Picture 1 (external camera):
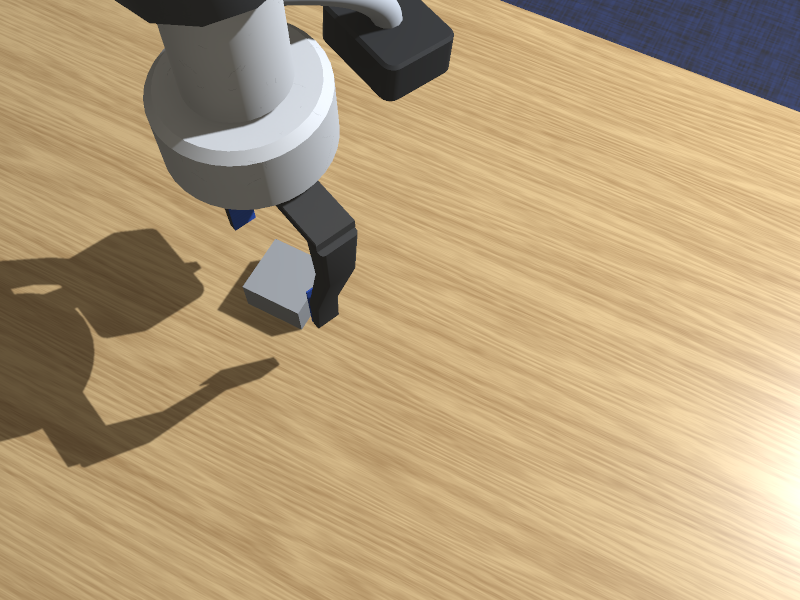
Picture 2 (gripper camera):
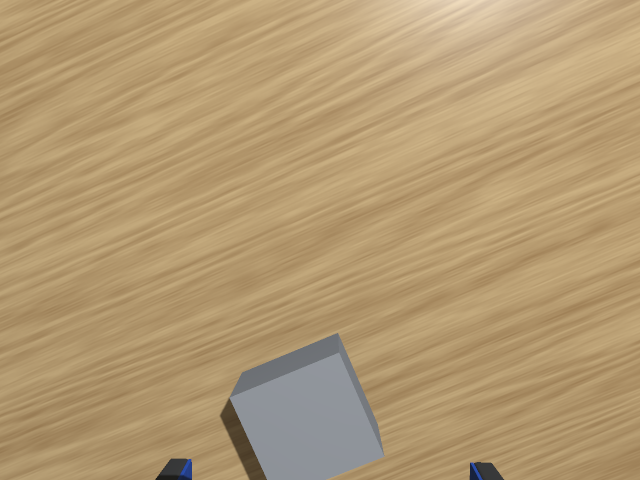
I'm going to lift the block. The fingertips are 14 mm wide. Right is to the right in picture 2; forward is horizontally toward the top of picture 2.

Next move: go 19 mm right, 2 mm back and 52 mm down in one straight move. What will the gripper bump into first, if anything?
The block
